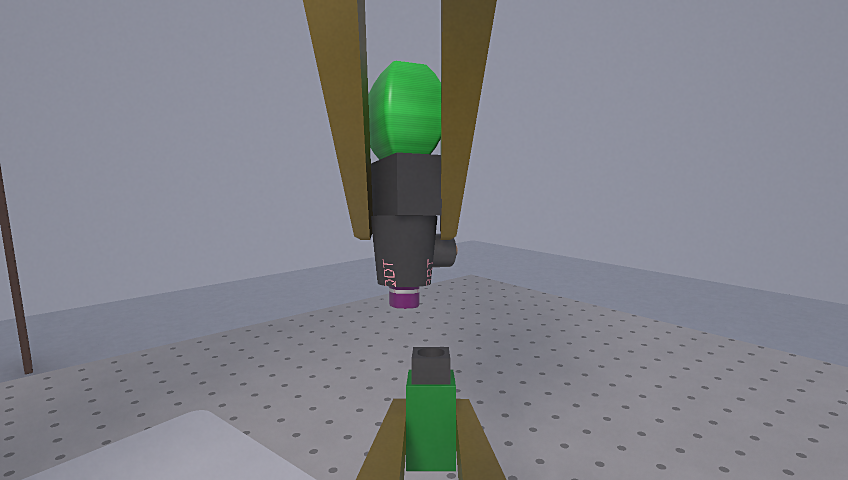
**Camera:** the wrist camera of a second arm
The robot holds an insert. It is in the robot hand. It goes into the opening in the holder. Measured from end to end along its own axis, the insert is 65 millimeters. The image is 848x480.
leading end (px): (404, 305)
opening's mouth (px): (430, 352)
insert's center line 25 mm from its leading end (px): (403, 215)
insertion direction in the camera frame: [0.00, 1.00, 0.03]
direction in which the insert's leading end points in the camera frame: [0.00, 1.00, 0.03]
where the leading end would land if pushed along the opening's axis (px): (404, 357)
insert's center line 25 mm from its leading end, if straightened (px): (403, 215)
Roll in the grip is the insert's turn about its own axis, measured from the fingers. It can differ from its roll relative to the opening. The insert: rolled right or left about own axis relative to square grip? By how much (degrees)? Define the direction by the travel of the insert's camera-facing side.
23 degrees right
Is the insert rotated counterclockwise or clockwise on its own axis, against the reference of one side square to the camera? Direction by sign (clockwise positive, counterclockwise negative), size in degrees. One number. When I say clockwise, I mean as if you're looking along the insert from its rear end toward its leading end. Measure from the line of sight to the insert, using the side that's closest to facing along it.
-20
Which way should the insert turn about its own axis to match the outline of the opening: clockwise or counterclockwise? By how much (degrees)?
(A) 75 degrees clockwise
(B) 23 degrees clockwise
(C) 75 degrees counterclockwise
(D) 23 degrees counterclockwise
B
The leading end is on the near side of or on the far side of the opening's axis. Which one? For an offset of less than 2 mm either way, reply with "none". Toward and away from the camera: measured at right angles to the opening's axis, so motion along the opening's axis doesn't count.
near side
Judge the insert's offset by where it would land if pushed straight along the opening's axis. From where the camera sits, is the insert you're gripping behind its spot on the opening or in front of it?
In front
